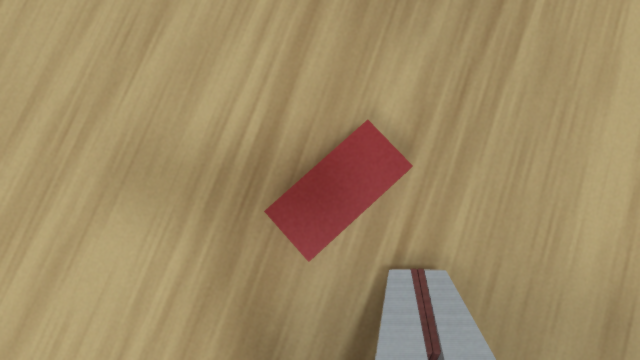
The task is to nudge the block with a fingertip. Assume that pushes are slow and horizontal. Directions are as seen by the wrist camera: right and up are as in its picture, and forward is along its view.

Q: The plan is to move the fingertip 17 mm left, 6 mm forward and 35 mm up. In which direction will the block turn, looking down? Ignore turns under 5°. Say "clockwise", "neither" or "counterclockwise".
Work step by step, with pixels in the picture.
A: The push goes from (415, 274) to (362, 174).
In the picture, it goes mostly up.
The center of mass is at (338, 191).
The push's line passes right of the center of mass.
Pushing up, right of the center of mass, turns it counterclockwise.
Answer: counterclockwise

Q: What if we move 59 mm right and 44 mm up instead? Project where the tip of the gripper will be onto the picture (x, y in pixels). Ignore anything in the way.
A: (585, 146)

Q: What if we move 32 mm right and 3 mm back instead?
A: (512, 276)
